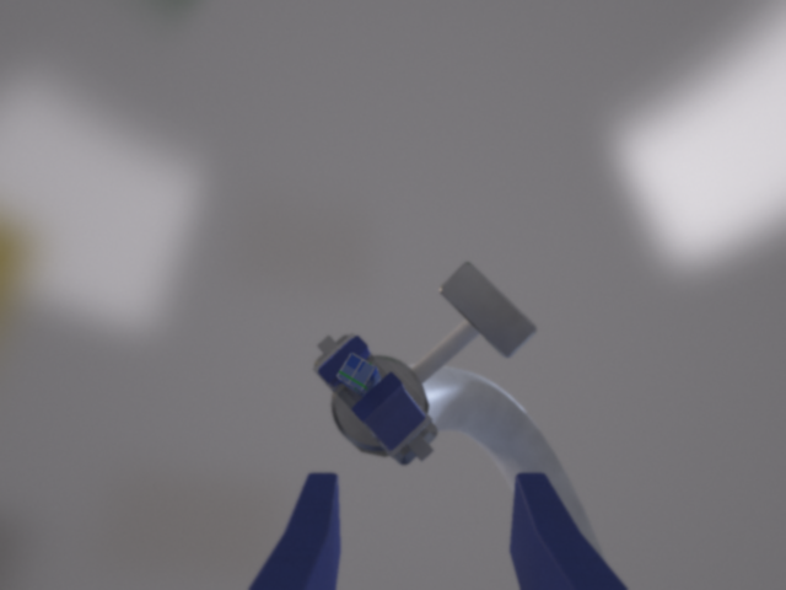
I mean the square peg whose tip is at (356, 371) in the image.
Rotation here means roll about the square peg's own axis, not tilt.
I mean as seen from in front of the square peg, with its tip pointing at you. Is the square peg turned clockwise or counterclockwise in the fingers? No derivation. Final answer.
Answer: Counterclockwise

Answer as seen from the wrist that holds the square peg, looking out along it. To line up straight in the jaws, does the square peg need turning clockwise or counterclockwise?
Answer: Counterclockwise
